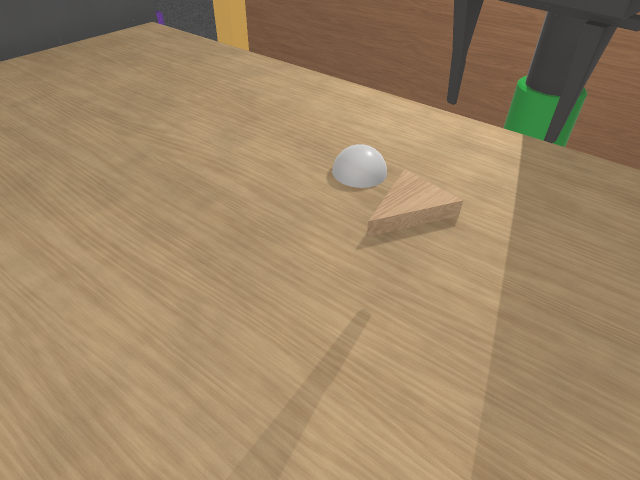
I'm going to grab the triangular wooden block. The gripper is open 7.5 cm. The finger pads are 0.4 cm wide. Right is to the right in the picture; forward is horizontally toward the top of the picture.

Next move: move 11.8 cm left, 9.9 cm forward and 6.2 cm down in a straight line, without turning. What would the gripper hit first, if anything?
Nothing
